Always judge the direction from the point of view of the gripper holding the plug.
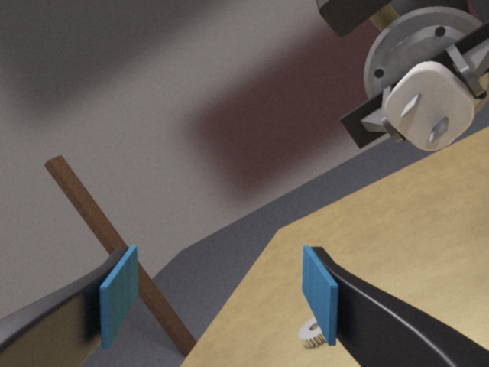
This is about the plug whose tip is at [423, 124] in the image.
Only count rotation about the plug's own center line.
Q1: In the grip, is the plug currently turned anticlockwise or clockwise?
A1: Clockwise
